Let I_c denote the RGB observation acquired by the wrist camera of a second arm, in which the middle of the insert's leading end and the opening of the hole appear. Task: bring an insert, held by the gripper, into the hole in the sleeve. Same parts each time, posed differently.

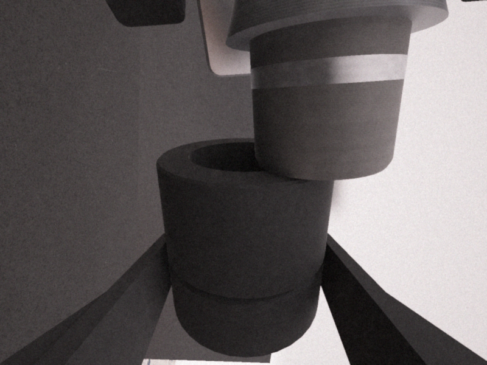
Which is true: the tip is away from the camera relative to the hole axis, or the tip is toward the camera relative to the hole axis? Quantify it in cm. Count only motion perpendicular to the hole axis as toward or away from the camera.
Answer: 0.5 cm toward
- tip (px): [318, 159]

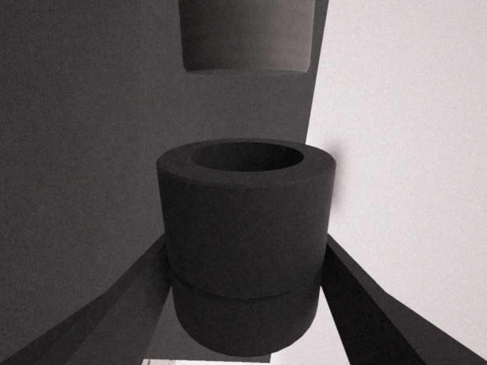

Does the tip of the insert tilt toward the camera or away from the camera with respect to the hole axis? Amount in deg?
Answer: 0 deg

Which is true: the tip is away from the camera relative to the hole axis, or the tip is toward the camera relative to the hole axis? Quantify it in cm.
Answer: 0.0 cm
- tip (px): [246, 73]

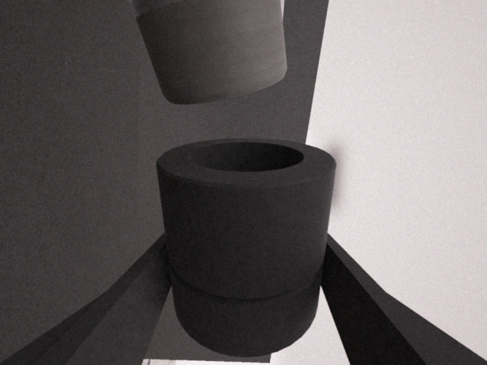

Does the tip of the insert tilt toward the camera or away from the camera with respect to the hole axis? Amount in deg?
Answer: 11 deg away

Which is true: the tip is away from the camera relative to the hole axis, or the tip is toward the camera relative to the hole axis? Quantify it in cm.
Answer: 0.1 cm toward
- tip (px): [225, 85]

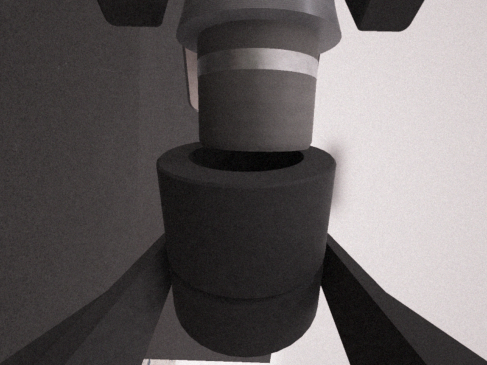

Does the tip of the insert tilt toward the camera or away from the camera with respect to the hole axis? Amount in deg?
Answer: 8 deg toward

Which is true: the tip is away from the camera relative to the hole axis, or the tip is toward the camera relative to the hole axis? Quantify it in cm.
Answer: 0.1 cm away
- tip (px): [254, 145]
